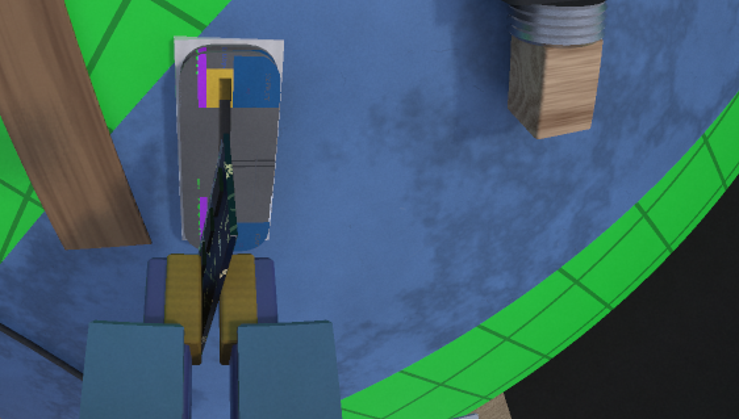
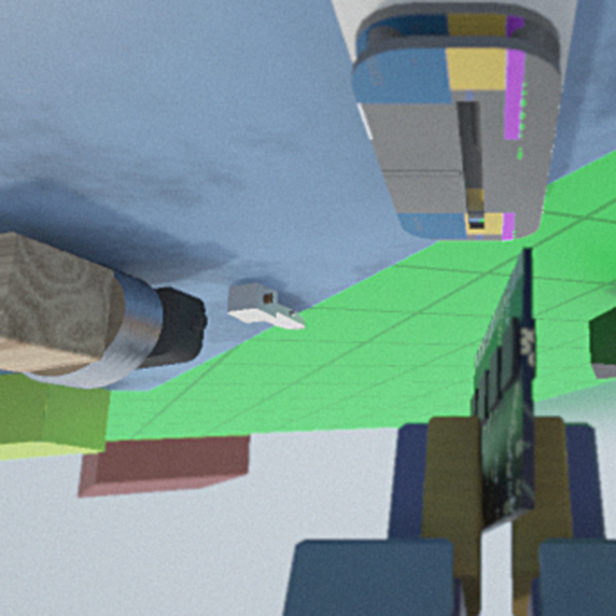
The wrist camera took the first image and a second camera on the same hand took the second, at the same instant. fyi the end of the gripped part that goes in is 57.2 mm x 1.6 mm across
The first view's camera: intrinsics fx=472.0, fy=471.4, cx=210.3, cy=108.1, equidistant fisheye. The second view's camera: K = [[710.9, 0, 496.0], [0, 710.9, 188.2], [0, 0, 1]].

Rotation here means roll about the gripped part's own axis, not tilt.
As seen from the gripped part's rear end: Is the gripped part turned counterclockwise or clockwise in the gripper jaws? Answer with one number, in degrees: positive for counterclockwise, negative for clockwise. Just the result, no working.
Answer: -9
